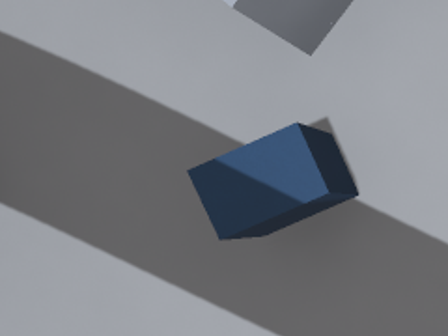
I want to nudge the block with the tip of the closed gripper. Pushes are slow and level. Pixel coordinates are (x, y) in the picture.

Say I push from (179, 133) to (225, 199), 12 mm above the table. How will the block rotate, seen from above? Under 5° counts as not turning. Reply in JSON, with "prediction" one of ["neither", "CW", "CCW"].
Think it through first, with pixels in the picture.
In the picture, it goes mostly down.
The center of mass is at (279, 183). Projected to the push's height, it's at (285, 184).
The push's line passes left of the center of mass.
Pushing down, left of the center of mass, turns it counterclockwise.
Answer: {"prediction": "CCW"}
